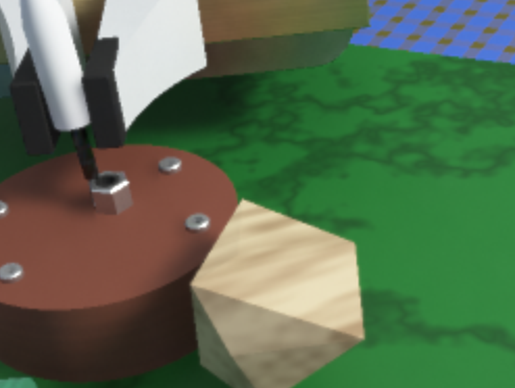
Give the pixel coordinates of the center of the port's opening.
x=107, y=180
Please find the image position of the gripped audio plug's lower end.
x=92, y=178
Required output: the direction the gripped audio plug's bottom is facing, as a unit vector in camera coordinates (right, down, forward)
[0.20, 0.80, 0.57]
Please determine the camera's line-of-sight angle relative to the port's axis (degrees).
60 degrees
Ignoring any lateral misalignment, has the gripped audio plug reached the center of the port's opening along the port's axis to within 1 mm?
Yes
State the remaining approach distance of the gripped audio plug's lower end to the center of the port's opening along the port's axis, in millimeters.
0.3 mm
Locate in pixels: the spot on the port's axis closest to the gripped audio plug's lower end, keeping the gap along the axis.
x=107, y=179
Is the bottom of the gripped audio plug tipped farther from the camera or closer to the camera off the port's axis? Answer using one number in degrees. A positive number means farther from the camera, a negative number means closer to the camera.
-6
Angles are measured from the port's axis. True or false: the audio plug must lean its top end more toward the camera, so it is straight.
True
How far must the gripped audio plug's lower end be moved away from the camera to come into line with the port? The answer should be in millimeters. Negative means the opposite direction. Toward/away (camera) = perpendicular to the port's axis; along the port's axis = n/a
-1.8
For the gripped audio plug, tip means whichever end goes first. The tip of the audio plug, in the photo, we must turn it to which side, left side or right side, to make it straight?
left
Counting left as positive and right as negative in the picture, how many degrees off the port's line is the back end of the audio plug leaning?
3°
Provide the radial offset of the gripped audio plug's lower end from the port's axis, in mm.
3.6 mm
